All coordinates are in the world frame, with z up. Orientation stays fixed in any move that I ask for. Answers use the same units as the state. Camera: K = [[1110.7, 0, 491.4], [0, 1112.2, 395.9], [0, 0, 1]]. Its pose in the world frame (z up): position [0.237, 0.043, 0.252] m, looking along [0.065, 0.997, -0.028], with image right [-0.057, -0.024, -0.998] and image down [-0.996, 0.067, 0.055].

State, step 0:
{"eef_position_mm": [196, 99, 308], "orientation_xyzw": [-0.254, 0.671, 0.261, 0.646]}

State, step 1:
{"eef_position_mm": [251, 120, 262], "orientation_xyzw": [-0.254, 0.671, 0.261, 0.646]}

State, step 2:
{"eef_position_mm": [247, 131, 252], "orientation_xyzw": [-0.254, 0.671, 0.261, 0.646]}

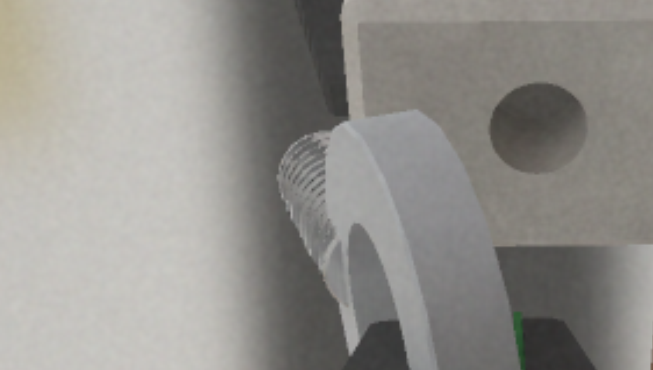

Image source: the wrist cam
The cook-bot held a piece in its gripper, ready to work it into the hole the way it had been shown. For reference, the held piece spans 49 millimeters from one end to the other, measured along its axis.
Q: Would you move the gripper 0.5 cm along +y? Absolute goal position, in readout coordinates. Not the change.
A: [247, 136, 252]
